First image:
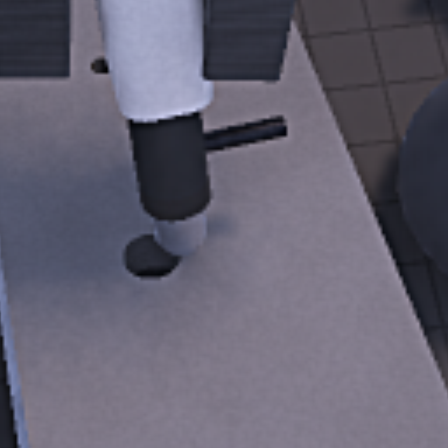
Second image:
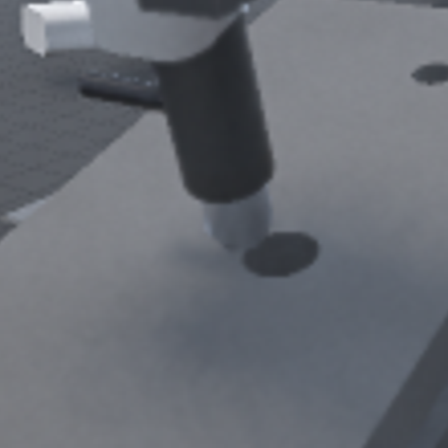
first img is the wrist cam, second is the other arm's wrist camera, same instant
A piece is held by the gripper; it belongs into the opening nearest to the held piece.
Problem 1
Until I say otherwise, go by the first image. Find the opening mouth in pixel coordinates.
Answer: (151, 255)
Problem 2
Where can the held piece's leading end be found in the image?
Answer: (182, 243)
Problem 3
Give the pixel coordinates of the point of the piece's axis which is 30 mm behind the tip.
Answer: (152, 37)
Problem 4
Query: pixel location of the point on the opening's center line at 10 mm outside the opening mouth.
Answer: (146, 199)
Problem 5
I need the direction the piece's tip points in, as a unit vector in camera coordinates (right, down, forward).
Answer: [0.13, 0.76, 0.64]
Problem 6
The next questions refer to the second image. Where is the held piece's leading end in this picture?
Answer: (243, 234)
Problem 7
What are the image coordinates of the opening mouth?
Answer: (281, 253)
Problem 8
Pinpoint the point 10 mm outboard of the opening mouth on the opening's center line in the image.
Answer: (265, 161)
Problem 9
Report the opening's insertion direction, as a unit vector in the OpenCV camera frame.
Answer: [0.10, 0.88, 0.47]
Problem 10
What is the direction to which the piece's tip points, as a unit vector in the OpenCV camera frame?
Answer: [0.11, 0.82, 0.57]
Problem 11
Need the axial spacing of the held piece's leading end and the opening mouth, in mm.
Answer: 1.3 mm
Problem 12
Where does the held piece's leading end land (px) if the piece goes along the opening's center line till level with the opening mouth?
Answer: (245, 246)
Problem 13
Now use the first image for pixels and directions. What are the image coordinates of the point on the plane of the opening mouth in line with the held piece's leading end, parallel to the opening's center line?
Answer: (183, 250)
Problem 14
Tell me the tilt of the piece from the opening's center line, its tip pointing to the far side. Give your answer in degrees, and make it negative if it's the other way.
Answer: -6
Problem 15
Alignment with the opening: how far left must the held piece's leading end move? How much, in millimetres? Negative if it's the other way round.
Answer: 3.8
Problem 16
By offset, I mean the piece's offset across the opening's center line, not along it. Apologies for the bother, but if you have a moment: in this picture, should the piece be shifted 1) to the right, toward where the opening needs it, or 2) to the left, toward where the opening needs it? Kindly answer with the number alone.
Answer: 2
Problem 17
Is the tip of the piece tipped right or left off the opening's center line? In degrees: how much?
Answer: Right, 3°
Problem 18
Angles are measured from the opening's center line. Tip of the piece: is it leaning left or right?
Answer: Right.
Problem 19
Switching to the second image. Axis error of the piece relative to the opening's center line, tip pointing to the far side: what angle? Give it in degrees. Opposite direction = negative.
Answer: 6
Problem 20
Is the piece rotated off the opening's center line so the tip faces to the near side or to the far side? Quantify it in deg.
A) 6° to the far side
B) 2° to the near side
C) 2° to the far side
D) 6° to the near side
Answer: A
